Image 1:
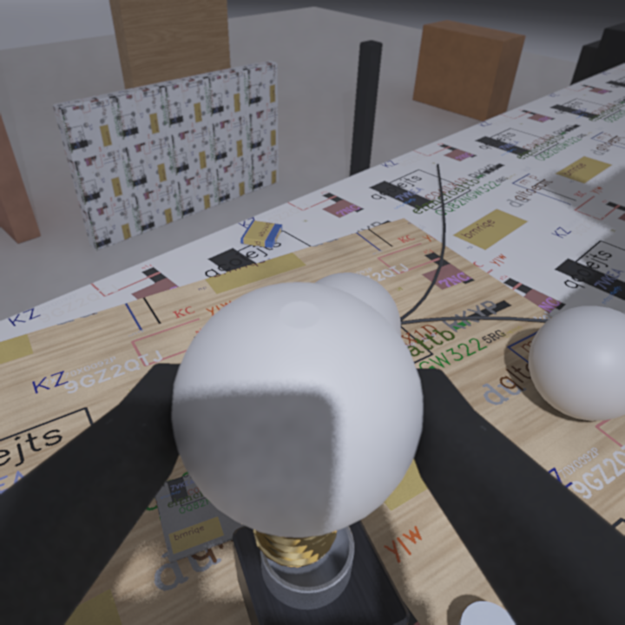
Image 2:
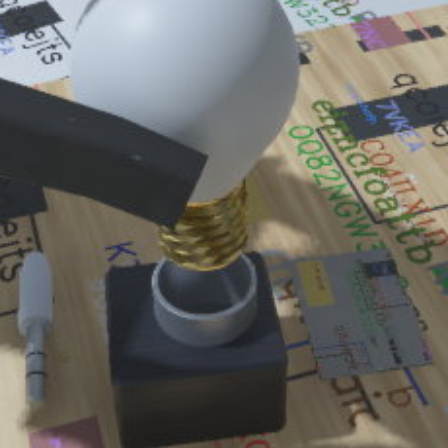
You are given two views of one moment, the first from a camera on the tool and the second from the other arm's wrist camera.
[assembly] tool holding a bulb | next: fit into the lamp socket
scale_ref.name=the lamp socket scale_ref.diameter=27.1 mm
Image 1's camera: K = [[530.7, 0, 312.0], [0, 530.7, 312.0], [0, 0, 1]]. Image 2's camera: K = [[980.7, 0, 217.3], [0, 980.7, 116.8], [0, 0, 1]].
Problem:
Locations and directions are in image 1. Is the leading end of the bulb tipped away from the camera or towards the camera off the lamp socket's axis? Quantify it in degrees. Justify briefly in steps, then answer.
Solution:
If it were straight, the bulb would be seen about 29° from end-on
It's seen about 26° from end-on
Its rear end leans 29 - 26 = 3° towards the camera, so its leading end points away from the camera
So: 3 degrees away
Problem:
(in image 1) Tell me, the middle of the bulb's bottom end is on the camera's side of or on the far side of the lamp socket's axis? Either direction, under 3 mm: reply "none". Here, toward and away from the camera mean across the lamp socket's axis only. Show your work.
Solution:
Image 1: leading end at (295, 526), lamp socket at (307, 543)
Image 2: leading end at (204, 240), lamp socket at (204, 278)
Let g be the gap along the axis, d the offset away from image 1's camera, and s the offset to the right in image 1
s ≈ -3.9 mm
In image 1 it looks 4.6 mm out along the axis: 0.47 g + 0.88 d + 0.02 s = 4.6
In image 2 it looks 10.6 mm out along the axis: 0.68 g - 0.24 d - 0.7 s = 10.6
Solving: g = 11.3 mm, d = -0.7 mm
So: none
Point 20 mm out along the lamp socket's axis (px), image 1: (309, 509)
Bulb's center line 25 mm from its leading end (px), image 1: (296, 483)
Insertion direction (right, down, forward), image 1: [-0.03, 0.78, 0.62]
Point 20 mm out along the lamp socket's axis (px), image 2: (202, 228)
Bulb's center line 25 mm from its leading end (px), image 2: (196, 173)
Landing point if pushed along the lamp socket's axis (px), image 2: (205, 267)
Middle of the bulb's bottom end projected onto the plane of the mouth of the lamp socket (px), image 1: (295, 545)
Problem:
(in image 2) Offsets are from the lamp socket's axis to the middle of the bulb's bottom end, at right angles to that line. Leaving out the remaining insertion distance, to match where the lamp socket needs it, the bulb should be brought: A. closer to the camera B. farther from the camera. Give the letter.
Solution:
A
